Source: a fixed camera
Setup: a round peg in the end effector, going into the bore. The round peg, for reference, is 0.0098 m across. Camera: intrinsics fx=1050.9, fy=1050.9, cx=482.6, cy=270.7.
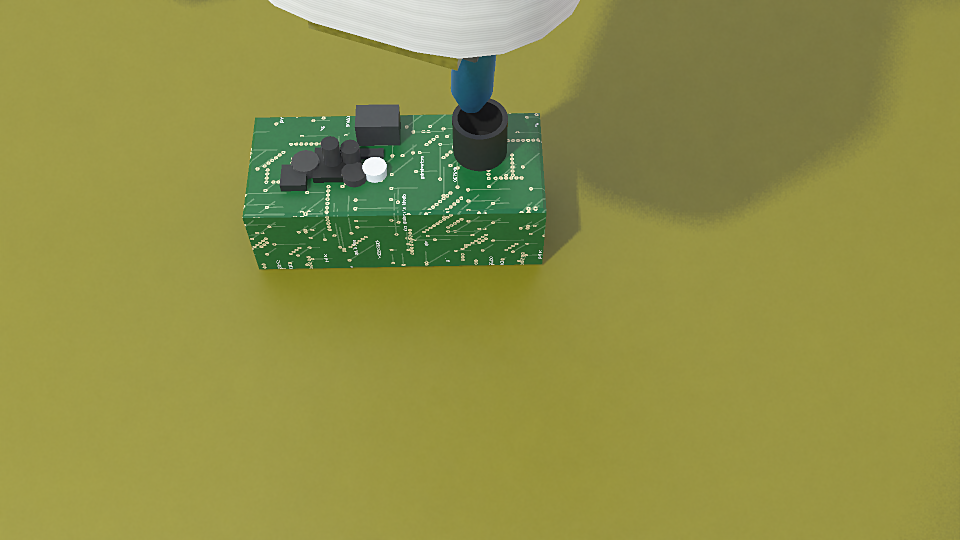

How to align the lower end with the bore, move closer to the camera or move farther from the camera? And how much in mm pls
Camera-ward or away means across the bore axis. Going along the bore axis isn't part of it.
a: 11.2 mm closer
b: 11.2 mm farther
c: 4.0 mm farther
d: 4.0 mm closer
d
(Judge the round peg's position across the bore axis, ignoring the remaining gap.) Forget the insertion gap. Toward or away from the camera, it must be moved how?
Toward the camera
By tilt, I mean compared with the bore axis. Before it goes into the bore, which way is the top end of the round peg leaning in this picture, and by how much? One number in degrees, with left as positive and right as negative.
-3°
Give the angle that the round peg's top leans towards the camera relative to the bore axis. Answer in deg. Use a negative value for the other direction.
8
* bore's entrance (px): [480, 117]
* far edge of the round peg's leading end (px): [470, 93]
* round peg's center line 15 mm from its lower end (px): [473, 64]
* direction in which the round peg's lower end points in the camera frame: [-0.05, 0.43, 0.90]
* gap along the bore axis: 0.8 mm
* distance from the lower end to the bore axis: 4.5 mm
